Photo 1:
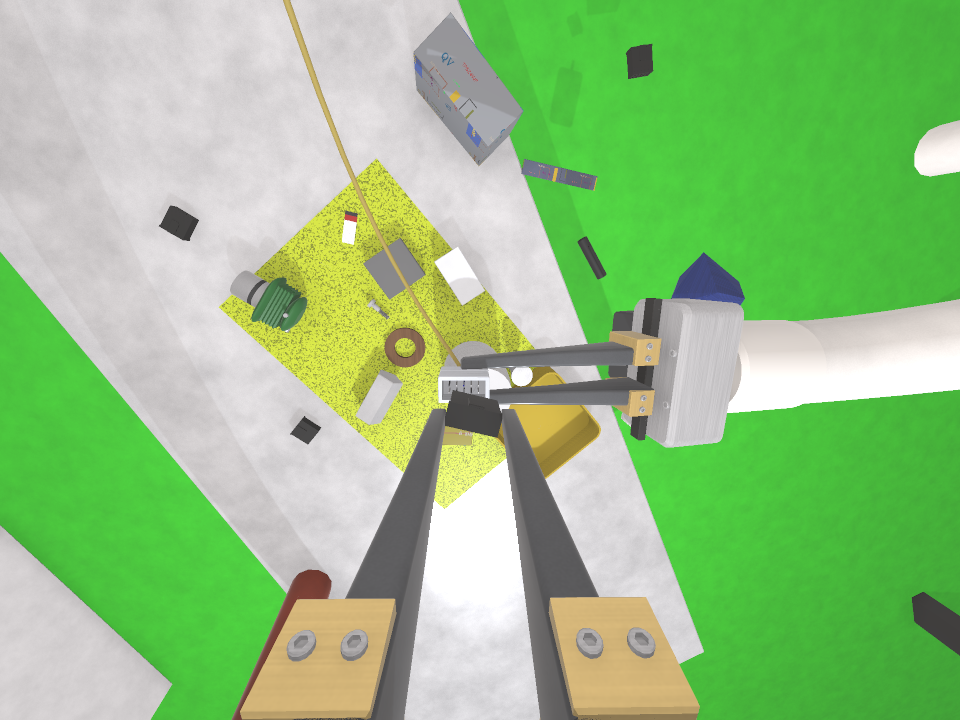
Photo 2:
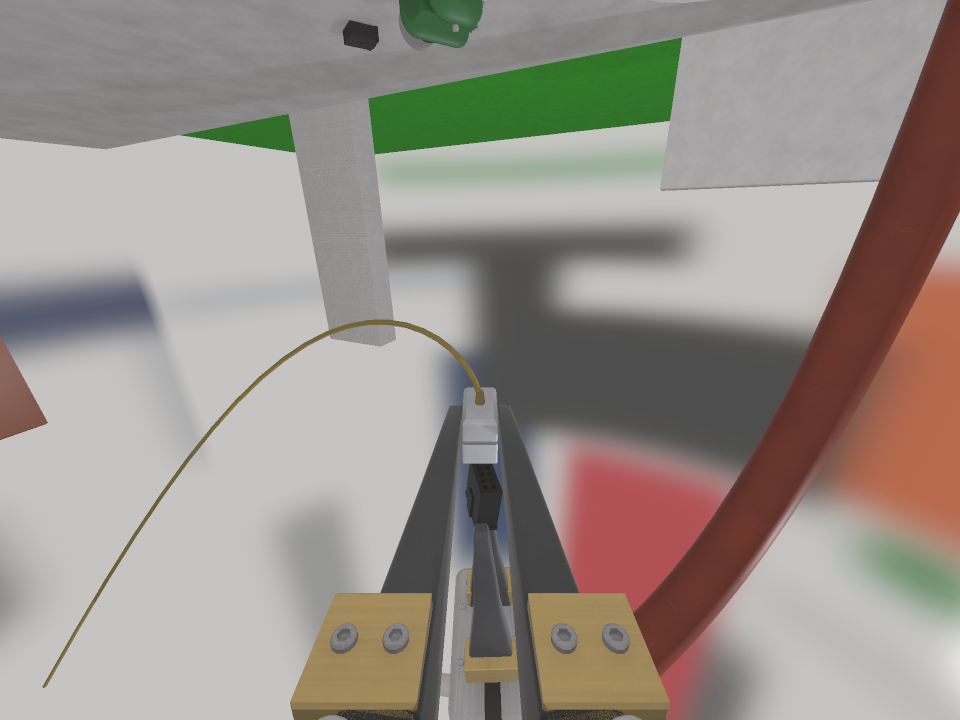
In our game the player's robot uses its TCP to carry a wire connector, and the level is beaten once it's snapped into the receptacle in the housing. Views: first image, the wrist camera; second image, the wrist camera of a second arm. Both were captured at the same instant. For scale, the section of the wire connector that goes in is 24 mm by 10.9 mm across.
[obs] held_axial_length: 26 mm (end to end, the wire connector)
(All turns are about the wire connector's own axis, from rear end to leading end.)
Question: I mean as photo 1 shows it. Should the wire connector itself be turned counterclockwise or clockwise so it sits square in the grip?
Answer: counterclockwise
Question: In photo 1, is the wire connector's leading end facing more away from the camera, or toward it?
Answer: away
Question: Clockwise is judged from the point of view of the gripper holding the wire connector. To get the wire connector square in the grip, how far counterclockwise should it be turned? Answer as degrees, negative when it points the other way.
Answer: 14
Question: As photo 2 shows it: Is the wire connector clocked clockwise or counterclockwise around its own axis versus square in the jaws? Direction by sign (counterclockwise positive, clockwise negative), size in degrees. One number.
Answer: 14
